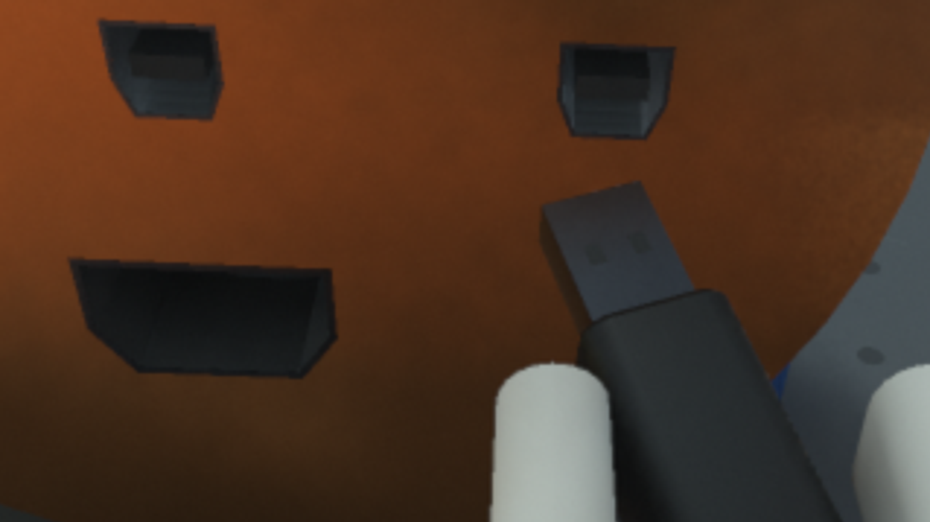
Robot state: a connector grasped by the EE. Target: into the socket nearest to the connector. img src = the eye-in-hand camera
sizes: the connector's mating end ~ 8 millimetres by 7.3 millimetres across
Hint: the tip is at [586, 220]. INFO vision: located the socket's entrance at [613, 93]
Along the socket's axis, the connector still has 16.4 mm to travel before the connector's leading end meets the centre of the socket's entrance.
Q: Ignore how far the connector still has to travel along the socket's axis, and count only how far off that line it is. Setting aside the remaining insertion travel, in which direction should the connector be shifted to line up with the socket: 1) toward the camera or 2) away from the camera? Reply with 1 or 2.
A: 1
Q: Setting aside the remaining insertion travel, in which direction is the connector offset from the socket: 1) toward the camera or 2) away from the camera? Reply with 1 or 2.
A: 2
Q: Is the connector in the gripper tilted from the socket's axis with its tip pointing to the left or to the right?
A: Left
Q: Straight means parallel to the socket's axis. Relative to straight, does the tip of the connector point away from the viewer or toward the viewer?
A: toward
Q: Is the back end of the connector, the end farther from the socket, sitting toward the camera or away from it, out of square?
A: Away from it
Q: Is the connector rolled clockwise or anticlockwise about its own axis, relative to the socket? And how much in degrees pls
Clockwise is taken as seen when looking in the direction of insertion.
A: Anticlockwise, 3°
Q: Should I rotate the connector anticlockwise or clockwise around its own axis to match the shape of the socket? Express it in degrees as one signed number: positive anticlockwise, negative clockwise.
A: -3
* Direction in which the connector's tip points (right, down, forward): [-0.34, -0.83, 0.45]
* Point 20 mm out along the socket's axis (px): [624, 226]
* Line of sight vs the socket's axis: 29°
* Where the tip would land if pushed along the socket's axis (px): [581, 113]
